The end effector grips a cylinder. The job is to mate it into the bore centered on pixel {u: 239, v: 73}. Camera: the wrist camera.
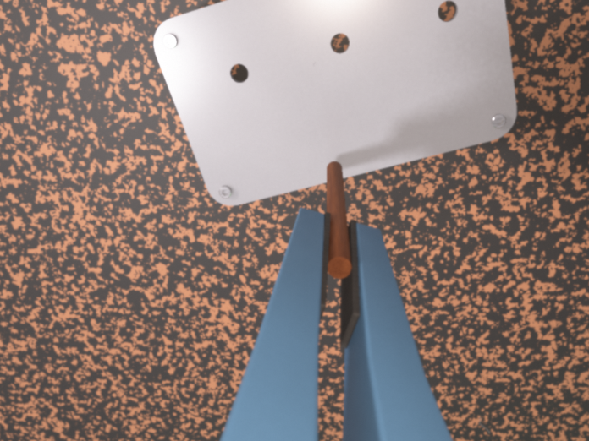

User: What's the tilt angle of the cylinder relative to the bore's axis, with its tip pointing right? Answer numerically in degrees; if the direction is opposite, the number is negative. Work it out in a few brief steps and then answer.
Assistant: Tip at [334, 168]
50 mm back along its center line: [337, 231]
If it were straight, that would be at [333, 239]
The difference has a component of 3.7 px right
At about 4.53 px/mm, that's 3.7 / 4.53 = 0.8 mm
Its back end leans asin(0.8 / 50) = 1° that way, so its tip points left
=> -1
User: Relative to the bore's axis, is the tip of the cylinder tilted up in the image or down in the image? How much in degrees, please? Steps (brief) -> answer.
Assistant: Tip at [334, 168]
50 mm back along its center line: [337, 231]
If it were straight, that would be at [333, 239]
The difference has a component of 8.0 px up in the image
At about 4.1 px/mm, that's 8.0 / 4.1 = 2.0 mm
Its back end leans asin(2.0 / 50) = 2° that way, so its tip points down in the image
=> Down, 2°
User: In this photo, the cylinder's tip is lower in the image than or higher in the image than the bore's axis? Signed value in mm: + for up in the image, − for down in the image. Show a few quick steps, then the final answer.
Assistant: Tip at [334, 168], bore at [239, 73]
Gap along the axis ≈ 5.7 mm
Pushed straight in, it lands at [334, 163]
Its miss has a component of 88.1 px down in the image
Scale that way ≈ 3.36 px/mm
Offset = 88.1 / 3.36 = 26.2 mm
=> -26.2
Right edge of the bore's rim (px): [248, 73]
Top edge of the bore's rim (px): [238, 63]
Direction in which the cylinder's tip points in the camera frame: [0.04, -0.44, 0.90]
